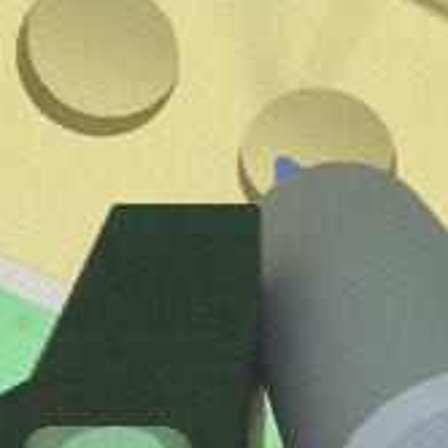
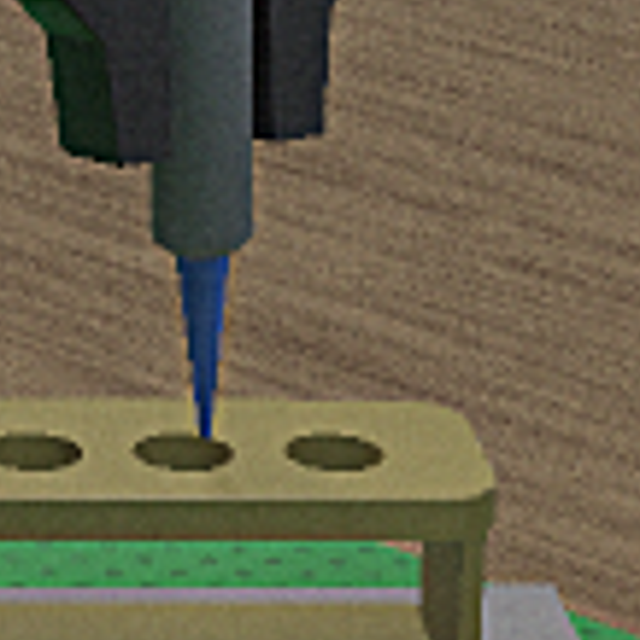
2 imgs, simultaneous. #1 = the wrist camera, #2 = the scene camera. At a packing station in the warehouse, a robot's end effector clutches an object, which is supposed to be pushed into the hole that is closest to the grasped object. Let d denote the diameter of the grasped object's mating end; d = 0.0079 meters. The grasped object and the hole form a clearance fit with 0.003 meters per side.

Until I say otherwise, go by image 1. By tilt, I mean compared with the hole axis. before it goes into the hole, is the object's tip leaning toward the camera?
no
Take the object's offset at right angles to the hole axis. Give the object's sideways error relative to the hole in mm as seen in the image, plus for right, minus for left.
-2.9 mm
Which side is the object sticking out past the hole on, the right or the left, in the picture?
left
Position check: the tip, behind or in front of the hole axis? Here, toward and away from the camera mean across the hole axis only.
in front
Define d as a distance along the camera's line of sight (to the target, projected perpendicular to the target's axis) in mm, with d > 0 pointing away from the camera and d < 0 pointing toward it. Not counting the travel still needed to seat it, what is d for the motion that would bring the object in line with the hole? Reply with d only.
0.7
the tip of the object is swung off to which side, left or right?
left
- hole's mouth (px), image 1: [317, 165]
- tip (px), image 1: [283, 164]
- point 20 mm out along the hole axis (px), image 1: [317, 249]
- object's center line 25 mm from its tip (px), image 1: [325, 241]
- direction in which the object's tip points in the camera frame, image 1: [-0.14, -0.25, 0.96]
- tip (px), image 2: [205, 435]
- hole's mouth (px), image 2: [183, 452]
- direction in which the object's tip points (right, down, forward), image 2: [0.02, 0.96, 0.27]
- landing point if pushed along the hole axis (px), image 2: [204, 450]
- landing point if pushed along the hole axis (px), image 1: [283, 156]
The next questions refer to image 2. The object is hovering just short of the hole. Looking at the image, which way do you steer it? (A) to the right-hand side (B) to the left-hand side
B
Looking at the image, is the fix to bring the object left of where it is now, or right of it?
The fix is to bring it left.
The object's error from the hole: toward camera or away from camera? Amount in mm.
Away from camera, 1.0 mm.
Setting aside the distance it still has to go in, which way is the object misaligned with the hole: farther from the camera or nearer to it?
Farther
